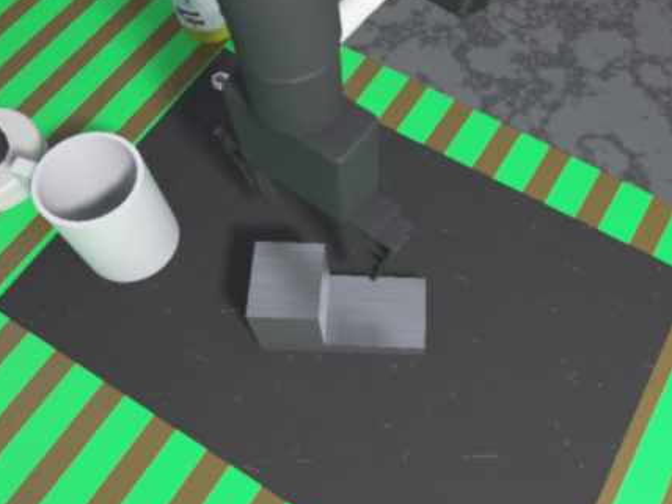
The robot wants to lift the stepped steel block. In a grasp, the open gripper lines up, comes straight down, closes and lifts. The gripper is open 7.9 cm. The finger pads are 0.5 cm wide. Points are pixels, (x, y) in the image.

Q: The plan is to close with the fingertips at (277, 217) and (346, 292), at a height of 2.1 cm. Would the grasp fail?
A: Yes.
